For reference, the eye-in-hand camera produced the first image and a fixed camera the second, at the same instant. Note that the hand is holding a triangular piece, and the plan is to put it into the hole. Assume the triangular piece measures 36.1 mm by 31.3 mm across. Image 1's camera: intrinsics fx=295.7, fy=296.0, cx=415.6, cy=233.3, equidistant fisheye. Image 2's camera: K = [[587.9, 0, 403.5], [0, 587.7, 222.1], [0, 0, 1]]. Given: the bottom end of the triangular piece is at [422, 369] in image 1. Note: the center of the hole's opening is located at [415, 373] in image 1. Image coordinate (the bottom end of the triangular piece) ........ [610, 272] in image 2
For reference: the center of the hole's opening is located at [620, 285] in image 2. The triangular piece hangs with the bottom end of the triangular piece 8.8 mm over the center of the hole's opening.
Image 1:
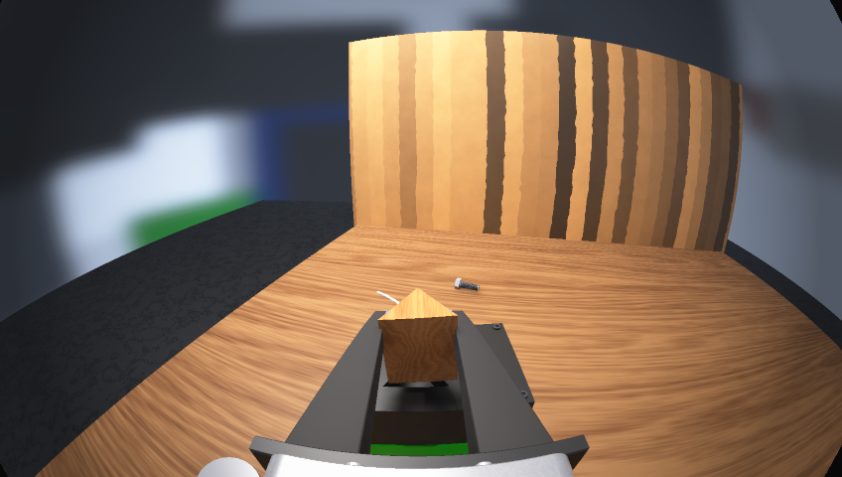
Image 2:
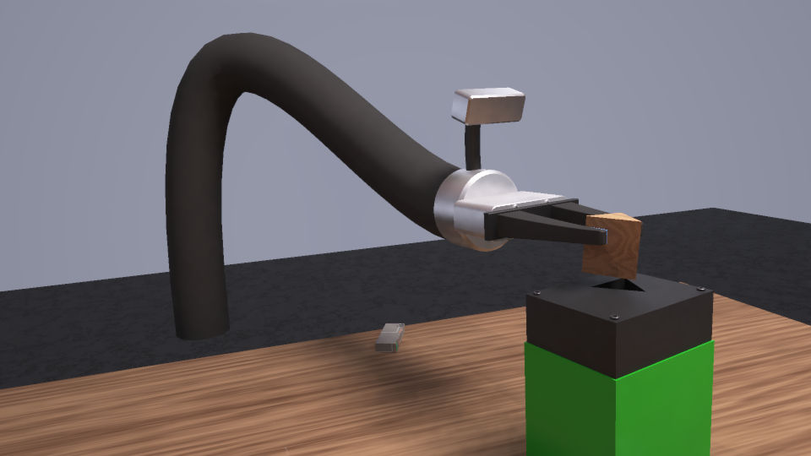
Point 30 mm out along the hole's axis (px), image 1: [415, 334]
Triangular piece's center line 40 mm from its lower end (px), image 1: [417, 307]
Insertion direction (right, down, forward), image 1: [0.01, 0.95, 0.32]
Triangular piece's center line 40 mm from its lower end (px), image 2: [616, 217]
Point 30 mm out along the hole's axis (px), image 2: [620, 243]
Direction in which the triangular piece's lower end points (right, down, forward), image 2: [-0.03, 0.98, 0.18]
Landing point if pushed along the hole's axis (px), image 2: [610, 284]
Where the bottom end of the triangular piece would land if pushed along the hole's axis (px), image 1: [422, 379]
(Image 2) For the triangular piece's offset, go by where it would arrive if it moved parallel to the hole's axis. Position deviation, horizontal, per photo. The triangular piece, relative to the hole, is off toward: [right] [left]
Left
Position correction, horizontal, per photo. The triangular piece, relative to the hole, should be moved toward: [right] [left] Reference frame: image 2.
Right
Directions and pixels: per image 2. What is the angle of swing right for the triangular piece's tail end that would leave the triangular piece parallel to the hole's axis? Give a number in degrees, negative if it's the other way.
-5
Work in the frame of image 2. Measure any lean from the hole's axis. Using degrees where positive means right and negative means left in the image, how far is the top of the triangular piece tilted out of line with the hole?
5°
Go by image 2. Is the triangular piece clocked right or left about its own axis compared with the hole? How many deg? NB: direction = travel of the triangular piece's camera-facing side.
Left, 1°
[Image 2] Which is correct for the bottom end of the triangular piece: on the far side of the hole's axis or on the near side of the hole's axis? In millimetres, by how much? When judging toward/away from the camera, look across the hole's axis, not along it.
Far side, 0.1 mm
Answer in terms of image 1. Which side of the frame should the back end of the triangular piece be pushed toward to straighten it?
Right
